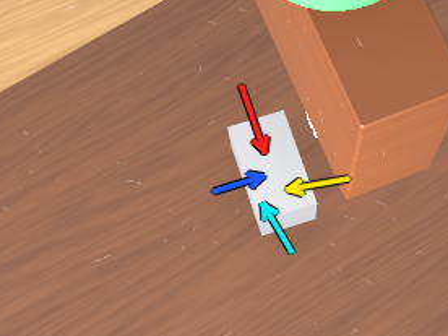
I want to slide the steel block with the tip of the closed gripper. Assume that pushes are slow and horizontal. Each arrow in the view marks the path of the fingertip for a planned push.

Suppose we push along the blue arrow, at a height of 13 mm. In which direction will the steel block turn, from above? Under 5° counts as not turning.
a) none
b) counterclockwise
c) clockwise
a
